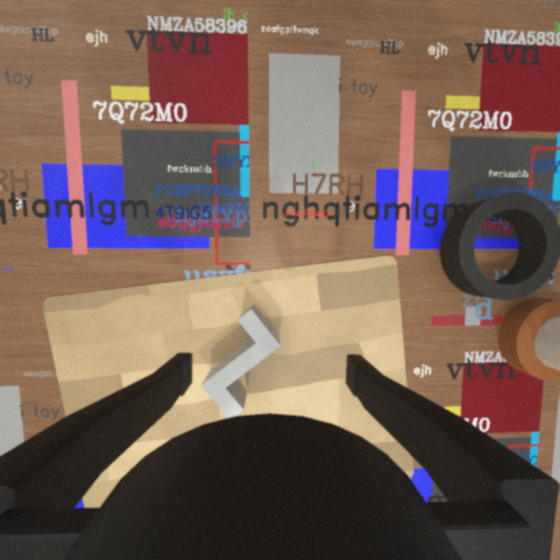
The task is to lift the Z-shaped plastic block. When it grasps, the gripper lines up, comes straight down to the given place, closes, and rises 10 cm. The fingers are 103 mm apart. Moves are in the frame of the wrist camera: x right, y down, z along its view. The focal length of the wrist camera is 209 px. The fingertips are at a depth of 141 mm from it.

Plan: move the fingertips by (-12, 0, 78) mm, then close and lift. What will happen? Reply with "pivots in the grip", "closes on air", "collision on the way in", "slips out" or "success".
success

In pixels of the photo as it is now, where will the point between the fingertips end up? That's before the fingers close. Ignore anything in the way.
(261, 336)

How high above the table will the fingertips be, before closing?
14 mm
